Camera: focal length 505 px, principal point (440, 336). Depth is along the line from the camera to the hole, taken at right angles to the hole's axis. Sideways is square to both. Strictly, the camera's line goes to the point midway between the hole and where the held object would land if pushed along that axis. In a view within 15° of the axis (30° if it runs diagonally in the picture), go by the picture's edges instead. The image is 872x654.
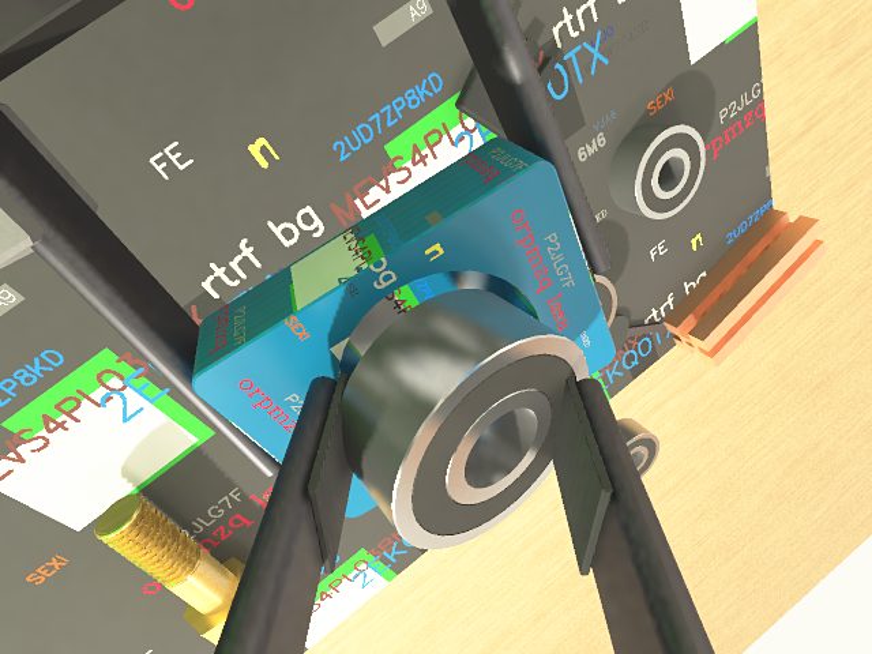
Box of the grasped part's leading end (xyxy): [337, 289, 521, 482]
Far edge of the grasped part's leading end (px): (465, 448)

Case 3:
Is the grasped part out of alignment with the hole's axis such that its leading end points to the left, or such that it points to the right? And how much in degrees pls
Left, 17 degrees

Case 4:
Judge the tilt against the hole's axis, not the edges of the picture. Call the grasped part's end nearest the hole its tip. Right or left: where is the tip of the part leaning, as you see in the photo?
left
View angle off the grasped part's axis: 52 degrees
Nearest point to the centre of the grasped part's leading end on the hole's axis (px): (456, 388)

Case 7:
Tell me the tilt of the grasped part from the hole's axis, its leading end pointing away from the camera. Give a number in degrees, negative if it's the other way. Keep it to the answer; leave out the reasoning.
-8

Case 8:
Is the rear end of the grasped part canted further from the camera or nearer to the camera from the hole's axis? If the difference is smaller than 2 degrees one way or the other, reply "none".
Further
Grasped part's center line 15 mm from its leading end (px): (489, 437)
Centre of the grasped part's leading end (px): (439, 392)
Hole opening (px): (445, 367)
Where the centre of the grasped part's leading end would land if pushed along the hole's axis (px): (428, 371)
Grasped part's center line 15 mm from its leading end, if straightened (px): (465, 445)
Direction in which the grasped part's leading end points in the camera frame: [-0.59, -0.46, 0.67]
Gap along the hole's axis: 7.1 mm
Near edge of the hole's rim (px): (404, 285)
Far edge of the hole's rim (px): (477, 431)
